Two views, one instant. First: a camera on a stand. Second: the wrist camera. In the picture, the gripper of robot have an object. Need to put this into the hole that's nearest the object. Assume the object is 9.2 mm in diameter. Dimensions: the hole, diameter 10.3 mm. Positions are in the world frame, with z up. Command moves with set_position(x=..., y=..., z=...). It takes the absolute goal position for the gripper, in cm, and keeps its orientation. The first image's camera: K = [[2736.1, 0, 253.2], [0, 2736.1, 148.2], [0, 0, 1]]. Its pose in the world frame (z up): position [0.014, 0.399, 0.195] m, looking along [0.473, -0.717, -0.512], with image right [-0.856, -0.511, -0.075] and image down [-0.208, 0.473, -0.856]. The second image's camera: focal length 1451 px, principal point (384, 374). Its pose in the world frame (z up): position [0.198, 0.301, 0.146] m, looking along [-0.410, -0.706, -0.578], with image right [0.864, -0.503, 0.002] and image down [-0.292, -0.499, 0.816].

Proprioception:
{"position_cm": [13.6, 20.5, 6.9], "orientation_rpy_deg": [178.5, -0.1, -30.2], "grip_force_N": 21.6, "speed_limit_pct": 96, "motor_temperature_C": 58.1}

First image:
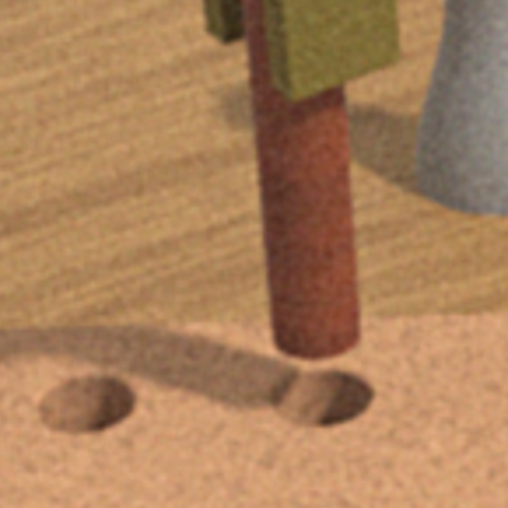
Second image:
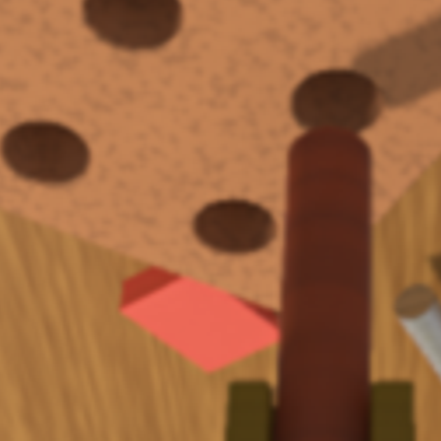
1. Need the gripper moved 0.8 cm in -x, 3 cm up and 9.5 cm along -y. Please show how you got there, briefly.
Now at [13.6, 20.5, 6.9]
Move by [-0.8, -9.5, 3.0]
x: 13.6 - 0.8 = 12.8
y: 20.5 - 9.5 = 11.0
z: 6.9 + 3.0 = 9.9
So: set_position(x=12.8, y=11.0, z=9.9)
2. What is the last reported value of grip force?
21.6 N
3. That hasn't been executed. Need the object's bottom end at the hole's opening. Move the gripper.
set_position(x=13.6, y=20.4, z=6.1)
